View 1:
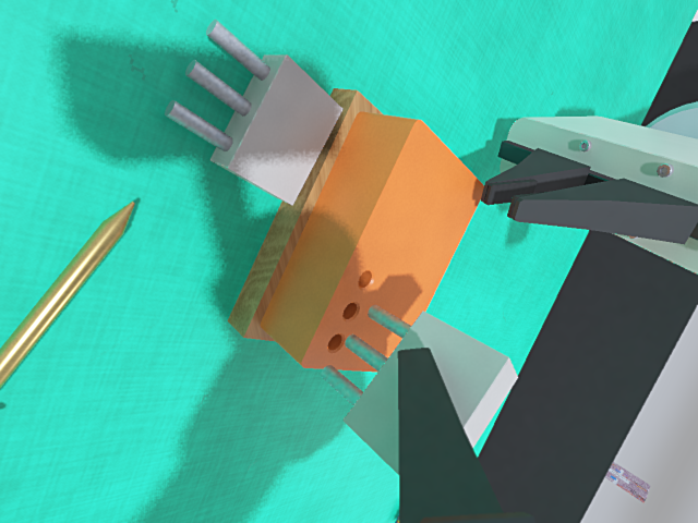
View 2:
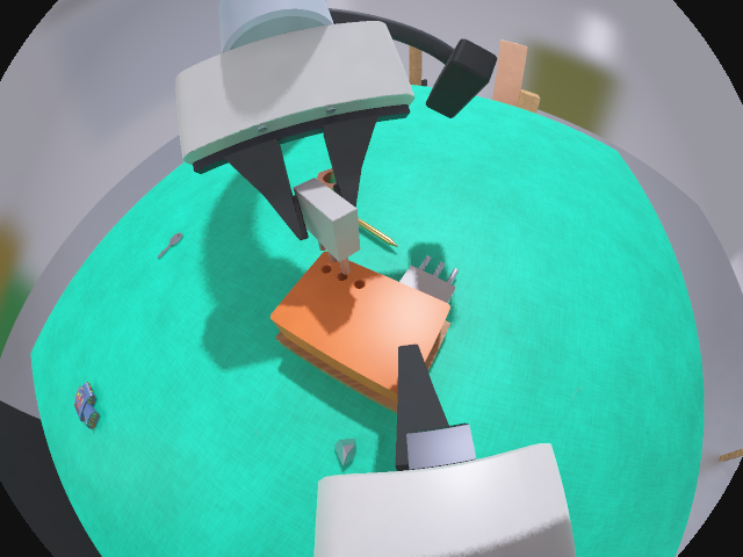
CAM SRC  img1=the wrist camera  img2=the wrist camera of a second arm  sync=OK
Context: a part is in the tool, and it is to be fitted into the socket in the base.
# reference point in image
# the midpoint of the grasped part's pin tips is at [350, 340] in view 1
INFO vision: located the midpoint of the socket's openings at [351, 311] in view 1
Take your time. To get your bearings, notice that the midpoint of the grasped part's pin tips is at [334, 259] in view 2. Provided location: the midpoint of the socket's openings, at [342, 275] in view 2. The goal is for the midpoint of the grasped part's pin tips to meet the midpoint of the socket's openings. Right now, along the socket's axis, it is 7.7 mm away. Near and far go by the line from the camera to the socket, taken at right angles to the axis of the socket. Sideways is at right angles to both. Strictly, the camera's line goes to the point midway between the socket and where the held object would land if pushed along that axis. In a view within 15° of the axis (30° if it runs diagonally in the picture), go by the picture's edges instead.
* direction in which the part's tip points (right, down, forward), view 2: [0.03, 0.58, 0.81]
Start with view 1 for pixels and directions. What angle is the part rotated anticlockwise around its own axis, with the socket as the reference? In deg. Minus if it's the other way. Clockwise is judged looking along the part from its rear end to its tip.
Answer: -21
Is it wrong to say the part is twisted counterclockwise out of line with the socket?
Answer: Yes
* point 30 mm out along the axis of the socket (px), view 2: [334, 241]
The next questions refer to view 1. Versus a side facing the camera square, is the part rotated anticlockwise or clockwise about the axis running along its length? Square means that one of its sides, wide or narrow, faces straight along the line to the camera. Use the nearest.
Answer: clockwise
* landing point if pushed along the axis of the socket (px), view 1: [335, 329]
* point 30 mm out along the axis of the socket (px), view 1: [419, 358]
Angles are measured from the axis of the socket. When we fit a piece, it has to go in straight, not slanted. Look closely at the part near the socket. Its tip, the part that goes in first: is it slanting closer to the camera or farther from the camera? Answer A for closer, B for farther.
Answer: B
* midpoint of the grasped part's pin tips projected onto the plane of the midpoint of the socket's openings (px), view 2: [336, 267]
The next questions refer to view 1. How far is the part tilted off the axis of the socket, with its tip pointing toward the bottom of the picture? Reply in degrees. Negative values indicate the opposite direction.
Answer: 1
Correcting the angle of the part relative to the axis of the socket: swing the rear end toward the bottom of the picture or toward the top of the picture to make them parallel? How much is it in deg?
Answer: 1 deg down
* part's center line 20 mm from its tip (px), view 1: [396, 374]
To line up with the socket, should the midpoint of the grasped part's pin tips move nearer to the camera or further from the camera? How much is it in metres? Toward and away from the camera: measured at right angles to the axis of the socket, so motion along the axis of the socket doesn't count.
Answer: 0.0016 m further
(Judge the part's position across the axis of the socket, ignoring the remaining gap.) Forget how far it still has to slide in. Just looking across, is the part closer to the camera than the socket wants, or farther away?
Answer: closer
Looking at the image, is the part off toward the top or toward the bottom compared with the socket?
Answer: It's off toward the bottom of the image.
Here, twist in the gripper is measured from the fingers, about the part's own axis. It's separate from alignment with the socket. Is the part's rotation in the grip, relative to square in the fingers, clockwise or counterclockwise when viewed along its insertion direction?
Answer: Counterclockwise
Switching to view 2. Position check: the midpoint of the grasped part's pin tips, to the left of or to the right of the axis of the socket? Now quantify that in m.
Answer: 0.0025 m left
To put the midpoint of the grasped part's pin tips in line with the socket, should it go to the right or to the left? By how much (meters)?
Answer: 0.0025 m right
